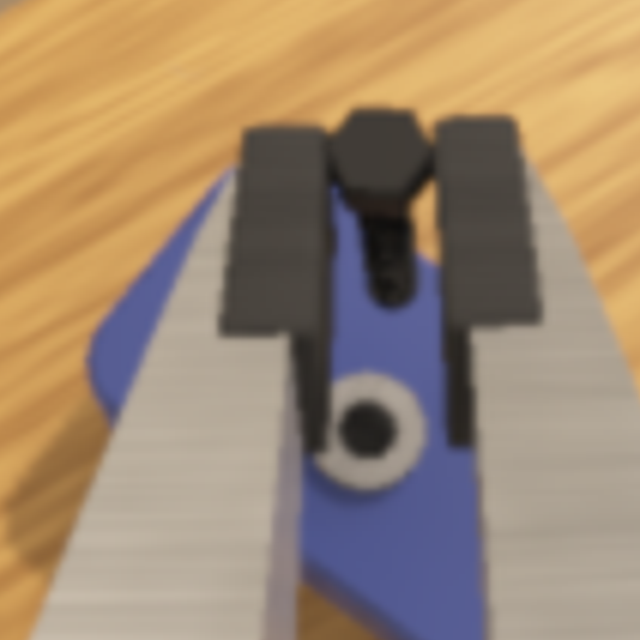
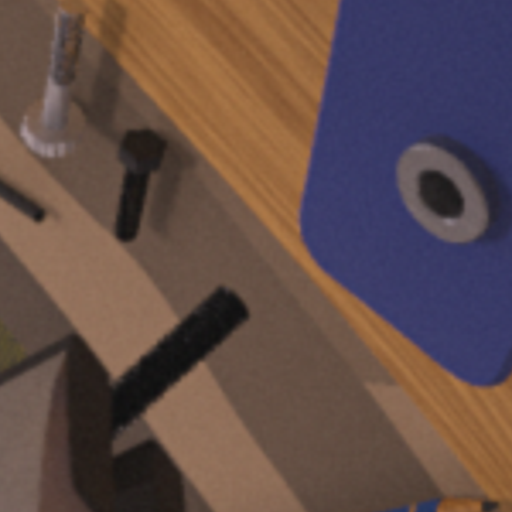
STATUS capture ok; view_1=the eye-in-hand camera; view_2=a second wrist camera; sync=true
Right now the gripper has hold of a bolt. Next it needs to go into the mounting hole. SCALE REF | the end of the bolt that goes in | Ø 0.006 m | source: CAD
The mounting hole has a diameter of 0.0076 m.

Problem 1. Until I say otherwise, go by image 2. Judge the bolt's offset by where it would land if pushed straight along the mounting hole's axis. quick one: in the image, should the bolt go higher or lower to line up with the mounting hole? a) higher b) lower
b
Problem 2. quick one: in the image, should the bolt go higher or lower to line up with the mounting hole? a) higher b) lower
b
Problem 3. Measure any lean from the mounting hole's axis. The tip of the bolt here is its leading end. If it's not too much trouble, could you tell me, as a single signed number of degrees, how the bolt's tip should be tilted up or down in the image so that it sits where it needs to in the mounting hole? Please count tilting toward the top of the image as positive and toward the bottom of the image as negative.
-3°
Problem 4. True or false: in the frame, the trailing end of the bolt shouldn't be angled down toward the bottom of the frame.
True
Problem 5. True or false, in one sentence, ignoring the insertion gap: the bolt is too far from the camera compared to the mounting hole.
True, it is too far from the camera.
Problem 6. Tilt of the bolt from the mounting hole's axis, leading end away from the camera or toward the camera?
toward
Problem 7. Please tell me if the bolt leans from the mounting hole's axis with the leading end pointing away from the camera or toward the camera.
toward
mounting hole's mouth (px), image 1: [368, 430]
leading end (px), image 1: [393, 286]
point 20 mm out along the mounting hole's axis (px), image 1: [384, 405]
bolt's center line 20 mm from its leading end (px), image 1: [385, 213]
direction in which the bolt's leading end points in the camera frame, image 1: [0.07, 0.36, 0.93]
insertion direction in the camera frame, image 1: [-0.07, 0.22, 0.97]
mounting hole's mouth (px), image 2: [439, 196]
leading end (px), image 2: [235, 301]
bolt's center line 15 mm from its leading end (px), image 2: [151, 377]
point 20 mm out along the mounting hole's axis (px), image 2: [345, 274]
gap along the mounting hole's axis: 29 mm
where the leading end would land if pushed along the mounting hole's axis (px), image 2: [375, 190]
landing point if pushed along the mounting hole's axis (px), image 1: [368, 338]
